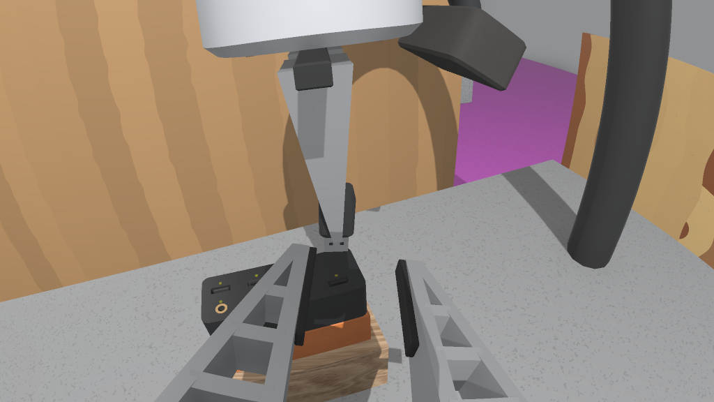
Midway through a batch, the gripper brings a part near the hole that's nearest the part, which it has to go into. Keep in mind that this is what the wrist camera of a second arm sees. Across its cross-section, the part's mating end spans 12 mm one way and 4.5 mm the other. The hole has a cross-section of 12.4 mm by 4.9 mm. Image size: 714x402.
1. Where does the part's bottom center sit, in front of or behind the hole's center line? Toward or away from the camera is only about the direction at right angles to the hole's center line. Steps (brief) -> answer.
Bottom at [335, 248], hole at [338, 281]
Gap along the axis ≈ 30.2 mm
Pushed straight in, it lands at [340, 289]
Its miss has a component of 7.7 px toward the viewer
Scale that way ≈ 1.24 px/mm
Offset = 7.7 / 1.24 = 6.2 mm
=> in front
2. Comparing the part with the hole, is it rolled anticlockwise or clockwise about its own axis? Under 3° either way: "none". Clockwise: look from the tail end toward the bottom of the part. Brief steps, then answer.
Across its bottom, its midline runs from [324, 249] to [347, 248]
Matched to the hole, that would run from [324, 250] to [347, 246]
So it's rolled about 12° clockwise
=> clockwise
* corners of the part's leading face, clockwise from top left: [324, 246], [347, 245], [348, 251], [324, 252]
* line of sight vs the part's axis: 46°
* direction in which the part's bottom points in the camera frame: [-0.05, 0.81, 0.59]
